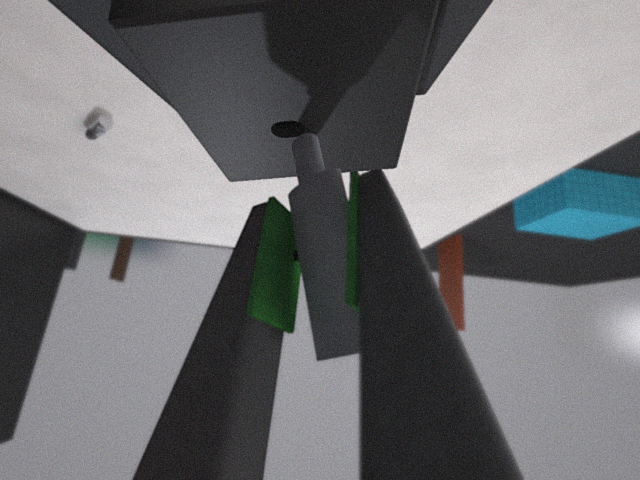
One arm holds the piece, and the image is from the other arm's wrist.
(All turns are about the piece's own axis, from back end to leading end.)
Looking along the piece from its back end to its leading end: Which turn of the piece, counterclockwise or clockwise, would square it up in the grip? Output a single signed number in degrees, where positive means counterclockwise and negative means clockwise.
-9
